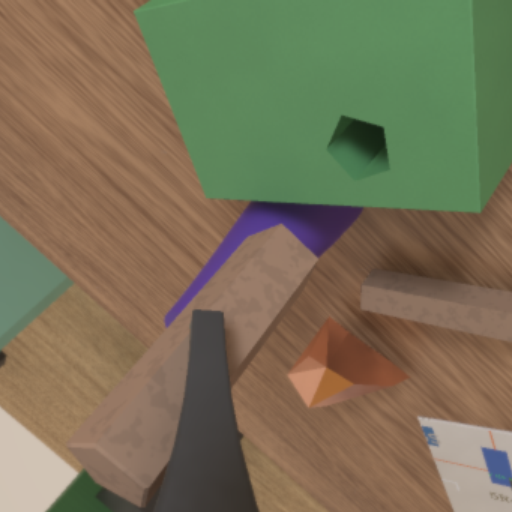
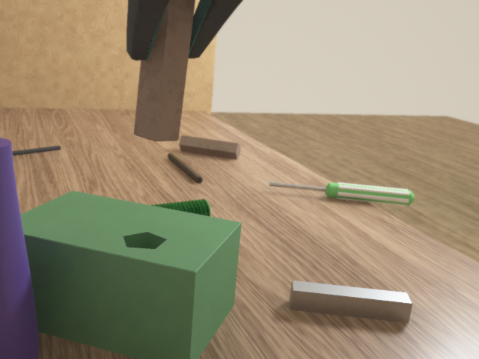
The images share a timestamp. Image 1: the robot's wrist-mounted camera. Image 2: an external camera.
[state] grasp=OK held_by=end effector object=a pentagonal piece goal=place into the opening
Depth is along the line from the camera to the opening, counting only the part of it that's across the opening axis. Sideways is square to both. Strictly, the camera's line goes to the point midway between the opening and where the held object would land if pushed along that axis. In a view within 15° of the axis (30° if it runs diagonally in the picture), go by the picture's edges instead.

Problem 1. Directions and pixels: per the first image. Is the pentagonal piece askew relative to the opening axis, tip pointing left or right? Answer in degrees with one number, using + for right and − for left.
-1
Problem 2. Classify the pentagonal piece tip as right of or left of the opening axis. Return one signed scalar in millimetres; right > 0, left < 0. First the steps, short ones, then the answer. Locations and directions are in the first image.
Tip at (283,256), opening at (358,149)
Gap along the axis ≈ 46.0 mm
Pushed straight in, it lands at (373,151)
Its miss has a component of 12.5 px right
Scale that way ≈ 3.81 px/mm
Offset = 12.5 / 3.81 = 3.3 mm
So: 3.3
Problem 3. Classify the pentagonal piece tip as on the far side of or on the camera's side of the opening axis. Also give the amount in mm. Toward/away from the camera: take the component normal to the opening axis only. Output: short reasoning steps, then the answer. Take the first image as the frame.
The first image: tip at (283,256), opening at (358,149)
The second image: tip at (156,136), opening at (143,240)
Let g be the gap along the axis, d the offset away from the first image's camera, and s the offset to the right in the first image
s ≈ 3.3 mm
In the first image it looks 26.8 mm out along the axis: 0.63 g + 0.78 d - 0.01 s = 26.8
In the second image it looks 41.3 mm out along the axis: 0.92 g - 0.11 d - 0.38 s = 41.3
Solving: g = 45.9 mm, d = -2.7 mm
So: 2.7 mm to the camera's side
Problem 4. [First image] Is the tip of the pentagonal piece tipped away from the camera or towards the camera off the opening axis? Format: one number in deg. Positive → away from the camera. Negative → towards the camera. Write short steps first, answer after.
Tip at (283,256)
50 mm back along its center line: (153,419)
If it were straight, that would be at (143,419)
The difference has a component of 5.4 px towards the camera
At about 1.79 px/mm, that's 5.4 / 1.79 = 3.0 mm
Its rear end leans asin(3.0 / 50) = 3° that way, so its tip points away from the camera
So: 3
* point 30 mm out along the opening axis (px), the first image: (302,212)
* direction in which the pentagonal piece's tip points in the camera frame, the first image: [0.51, -0.68, 0.52]
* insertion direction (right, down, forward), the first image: [0.55, -0.69, 0.47]
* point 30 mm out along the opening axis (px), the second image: (146,173)
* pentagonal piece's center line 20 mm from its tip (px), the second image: (162,86)
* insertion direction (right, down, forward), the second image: [-0.08, 0.96, 0.28]
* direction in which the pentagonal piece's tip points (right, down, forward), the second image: [-0.15, 0.95, 0.27]
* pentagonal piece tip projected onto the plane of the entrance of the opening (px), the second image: (152,242)
